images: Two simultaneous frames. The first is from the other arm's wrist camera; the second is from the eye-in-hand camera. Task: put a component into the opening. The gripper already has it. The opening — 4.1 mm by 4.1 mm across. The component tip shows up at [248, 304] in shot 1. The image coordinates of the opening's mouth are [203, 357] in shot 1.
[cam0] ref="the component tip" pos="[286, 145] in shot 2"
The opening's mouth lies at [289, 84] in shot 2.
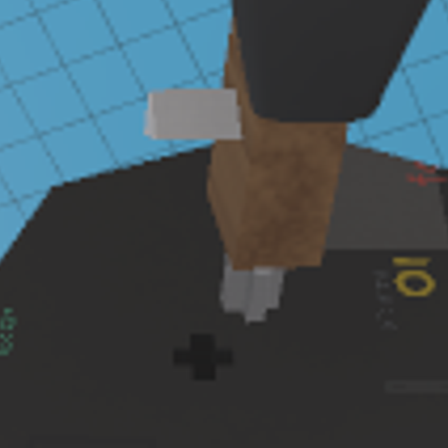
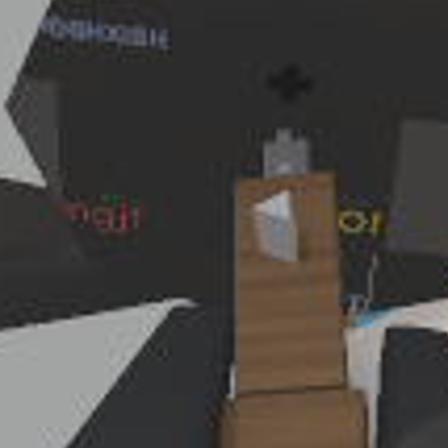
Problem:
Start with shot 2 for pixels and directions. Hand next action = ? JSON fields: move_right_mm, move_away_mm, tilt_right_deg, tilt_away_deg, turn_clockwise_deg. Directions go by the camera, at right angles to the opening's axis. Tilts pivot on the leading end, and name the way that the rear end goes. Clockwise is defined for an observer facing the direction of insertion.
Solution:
{"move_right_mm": -0.4, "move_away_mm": -2.9, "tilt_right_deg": -6, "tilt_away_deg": -5, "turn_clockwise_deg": 10}

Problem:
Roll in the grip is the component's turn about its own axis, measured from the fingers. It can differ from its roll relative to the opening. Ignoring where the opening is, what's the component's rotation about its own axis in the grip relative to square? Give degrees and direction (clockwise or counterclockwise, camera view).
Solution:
10° counterclockwise

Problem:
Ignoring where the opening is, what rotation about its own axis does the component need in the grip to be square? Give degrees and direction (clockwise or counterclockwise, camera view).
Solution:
10° clockwise

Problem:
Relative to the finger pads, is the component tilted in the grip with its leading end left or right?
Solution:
Left

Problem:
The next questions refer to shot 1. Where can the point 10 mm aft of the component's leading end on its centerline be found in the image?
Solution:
[269, 183]

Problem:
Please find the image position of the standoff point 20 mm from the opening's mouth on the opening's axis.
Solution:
[209, 135]

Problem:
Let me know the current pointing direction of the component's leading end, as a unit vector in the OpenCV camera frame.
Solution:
[-0.18, 0.85, 0.49]

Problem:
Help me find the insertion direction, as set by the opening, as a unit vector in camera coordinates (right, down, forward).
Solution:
[-0.11, 0.80, 0.59]

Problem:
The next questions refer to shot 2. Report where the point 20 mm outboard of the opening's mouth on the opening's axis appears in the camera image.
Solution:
[267, 233]

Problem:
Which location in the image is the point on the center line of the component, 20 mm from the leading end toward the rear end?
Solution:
[290, 324]

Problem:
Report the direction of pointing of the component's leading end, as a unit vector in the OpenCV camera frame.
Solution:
[-0.06, -0.56, 0.83]

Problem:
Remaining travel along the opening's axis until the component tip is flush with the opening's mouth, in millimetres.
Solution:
5 mm

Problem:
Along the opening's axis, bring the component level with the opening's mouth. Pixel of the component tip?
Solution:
[291, 110]

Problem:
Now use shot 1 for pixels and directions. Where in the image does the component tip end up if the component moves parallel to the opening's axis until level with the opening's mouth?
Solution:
[245, 354]

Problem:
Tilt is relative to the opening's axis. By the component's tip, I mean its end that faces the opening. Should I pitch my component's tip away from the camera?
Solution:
Yes.

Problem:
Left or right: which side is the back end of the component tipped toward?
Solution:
Right

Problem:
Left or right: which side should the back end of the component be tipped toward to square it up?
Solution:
Left
